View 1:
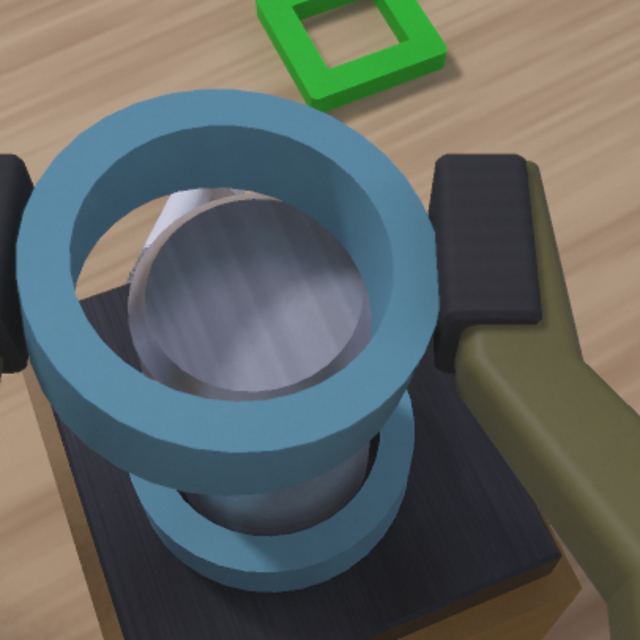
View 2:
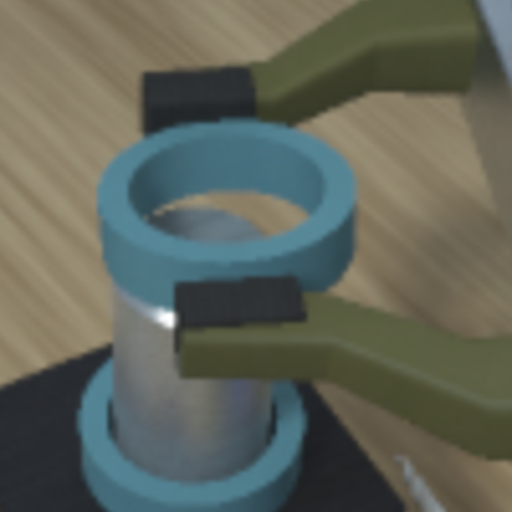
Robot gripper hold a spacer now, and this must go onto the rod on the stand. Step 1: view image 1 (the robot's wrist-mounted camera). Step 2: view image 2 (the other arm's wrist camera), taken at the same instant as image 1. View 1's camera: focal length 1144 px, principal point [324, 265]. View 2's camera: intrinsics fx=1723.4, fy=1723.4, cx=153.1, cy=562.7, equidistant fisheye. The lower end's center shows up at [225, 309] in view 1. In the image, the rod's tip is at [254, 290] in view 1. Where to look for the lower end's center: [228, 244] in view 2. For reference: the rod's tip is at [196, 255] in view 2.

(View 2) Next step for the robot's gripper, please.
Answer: Swing the spacer's rear end 3.7° right and 8.6° closer to the camera, pivoting on its lower end. Shift the spacer 0.0046 m left and 0.0017 m farther from the camera. Then push it straight on.
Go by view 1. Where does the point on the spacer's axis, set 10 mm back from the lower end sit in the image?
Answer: [235, 253]
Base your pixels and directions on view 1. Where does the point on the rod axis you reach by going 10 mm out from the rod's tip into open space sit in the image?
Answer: [248, 239]
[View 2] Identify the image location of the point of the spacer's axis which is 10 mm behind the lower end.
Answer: [226, 187]
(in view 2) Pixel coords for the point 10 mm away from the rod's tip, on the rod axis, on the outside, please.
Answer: [197, 206]
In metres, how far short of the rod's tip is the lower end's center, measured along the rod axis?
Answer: 0.0043 m
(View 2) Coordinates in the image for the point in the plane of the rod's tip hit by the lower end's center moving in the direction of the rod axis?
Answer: [227, 264]
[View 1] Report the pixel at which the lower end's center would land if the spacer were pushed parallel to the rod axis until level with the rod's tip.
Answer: [228, 329]
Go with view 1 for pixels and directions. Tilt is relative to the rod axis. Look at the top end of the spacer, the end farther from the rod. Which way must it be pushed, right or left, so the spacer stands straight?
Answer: Left
